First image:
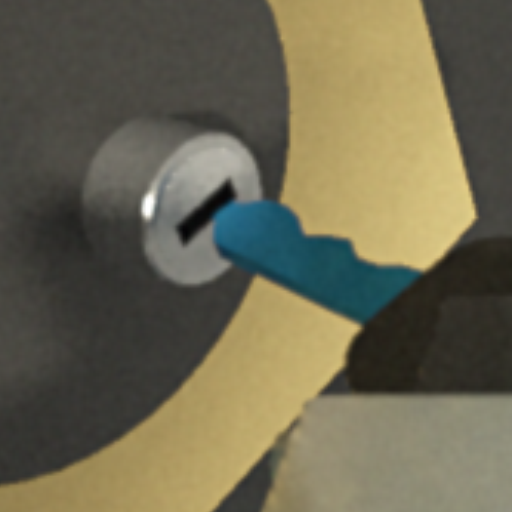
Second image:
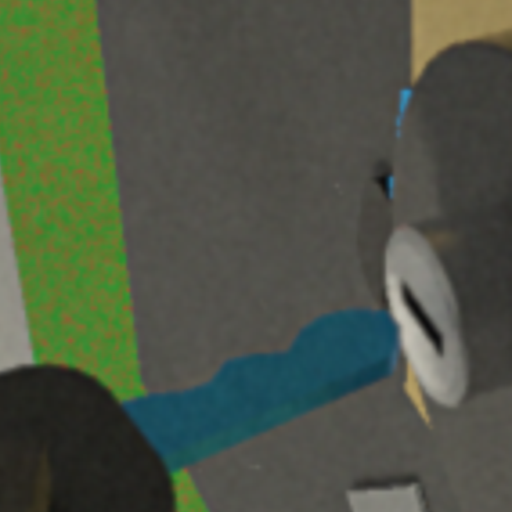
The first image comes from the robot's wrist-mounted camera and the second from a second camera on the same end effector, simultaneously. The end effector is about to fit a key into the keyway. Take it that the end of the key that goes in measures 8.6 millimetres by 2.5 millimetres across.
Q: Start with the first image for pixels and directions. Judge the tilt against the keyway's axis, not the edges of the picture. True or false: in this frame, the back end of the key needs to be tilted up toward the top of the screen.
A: True
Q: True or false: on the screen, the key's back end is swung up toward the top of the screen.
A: False
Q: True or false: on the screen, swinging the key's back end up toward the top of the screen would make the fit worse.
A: False
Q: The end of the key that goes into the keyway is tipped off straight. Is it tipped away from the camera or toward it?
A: away
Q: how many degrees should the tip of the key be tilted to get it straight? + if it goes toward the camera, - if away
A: +6°
